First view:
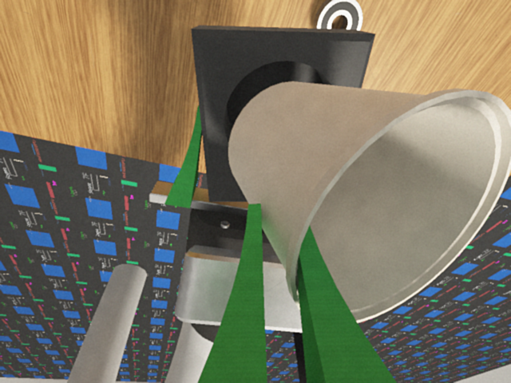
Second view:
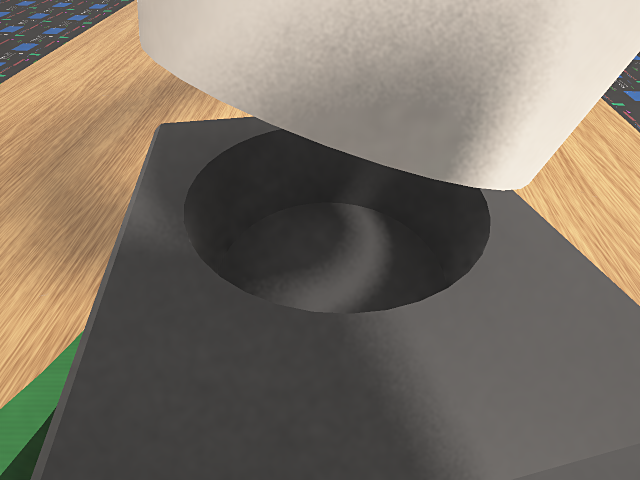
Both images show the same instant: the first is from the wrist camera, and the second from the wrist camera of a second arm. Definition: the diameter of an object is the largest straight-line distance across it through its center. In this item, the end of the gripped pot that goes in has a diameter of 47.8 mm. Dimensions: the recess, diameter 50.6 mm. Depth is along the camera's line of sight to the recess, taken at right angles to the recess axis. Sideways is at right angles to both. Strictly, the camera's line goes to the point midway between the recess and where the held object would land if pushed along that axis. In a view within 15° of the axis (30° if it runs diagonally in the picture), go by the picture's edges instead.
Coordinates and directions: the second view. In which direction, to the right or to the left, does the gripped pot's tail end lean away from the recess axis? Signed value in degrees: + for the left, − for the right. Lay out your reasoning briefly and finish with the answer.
Leading end at (347, 97)
10 mm back along its center line: (378, 8)
If it were straight, that would be at (354, 4)
The difference has a component of 25.0 px to the right
At about 8.92 px/mm, that's 25.0 / 8.92 = 2.8 mm
Its tail end leans asin(2.8 / 10) = 16° that way, so its leading end points to the left
So: -16
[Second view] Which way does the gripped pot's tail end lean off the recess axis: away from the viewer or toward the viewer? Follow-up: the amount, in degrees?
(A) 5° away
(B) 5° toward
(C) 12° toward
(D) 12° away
D
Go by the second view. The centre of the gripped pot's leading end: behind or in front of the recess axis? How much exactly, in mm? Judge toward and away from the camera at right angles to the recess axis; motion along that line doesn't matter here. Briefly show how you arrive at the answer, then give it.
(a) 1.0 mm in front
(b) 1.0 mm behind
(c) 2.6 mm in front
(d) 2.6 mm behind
The second view: leading end at (347, 97), recess at (335, 187)
The first view: leading end at (286, 147), recess at (281, 124)
Let g be the gap along the axis, d the offset away from the second view's camera, and s the offset to the right in the second view
s ≈ 1.0 mm
In the second view it looks 11.8 mm out along the axis: 0.82 g + 0.57 d - 0.01 s = 11.8
In the first view it looks 8.8 mm out along the axis: 0.39 g - 0.72 d + 0.57 s = 8.8
Solving: g = 16.2 mm, d = -2.6 mm
So: c
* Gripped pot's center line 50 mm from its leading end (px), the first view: (384, 215)
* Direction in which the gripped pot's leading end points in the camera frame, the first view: [-0.36, -0.47, 0.81]
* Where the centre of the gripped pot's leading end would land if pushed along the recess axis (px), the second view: (340, 197)
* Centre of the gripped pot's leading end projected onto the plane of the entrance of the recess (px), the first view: (281, 130)
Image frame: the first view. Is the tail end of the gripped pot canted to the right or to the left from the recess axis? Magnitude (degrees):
Right, 20°
